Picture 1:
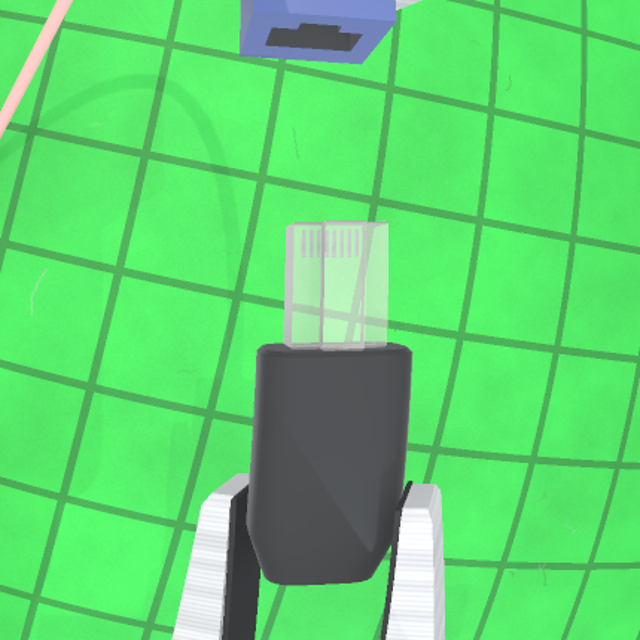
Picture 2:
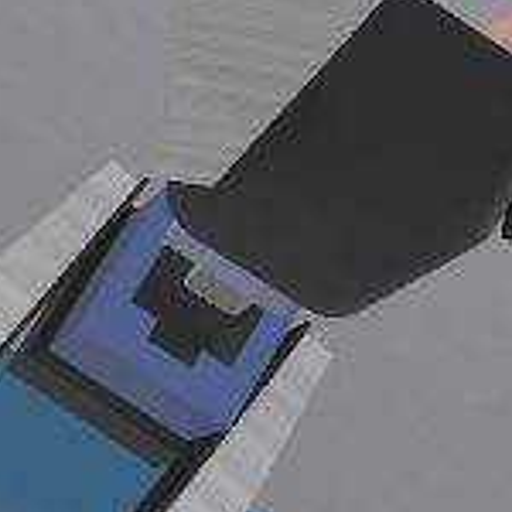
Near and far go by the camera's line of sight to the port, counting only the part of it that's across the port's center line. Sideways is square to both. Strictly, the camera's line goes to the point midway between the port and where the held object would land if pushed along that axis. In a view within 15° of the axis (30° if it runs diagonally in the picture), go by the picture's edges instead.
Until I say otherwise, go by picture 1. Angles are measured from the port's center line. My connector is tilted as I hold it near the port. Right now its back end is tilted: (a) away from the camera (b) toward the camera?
a
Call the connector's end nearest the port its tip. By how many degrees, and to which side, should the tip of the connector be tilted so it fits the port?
2° to the right
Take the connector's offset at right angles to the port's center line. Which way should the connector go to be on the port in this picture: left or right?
left
